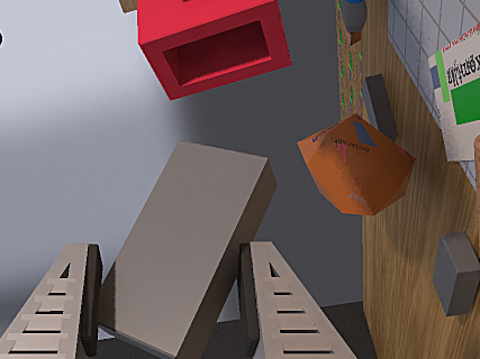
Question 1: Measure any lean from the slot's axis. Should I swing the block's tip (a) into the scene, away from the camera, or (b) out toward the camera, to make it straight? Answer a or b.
a

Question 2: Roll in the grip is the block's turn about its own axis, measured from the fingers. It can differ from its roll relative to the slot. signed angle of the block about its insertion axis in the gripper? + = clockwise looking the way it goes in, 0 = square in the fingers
-22°

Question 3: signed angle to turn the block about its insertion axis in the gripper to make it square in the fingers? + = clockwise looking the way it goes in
+22°

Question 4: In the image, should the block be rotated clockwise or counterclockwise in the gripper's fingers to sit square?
clockwise

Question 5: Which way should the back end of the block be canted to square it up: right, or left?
It should be canted right.

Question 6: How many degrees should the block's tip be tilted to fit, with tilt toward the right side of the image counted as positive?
-29°
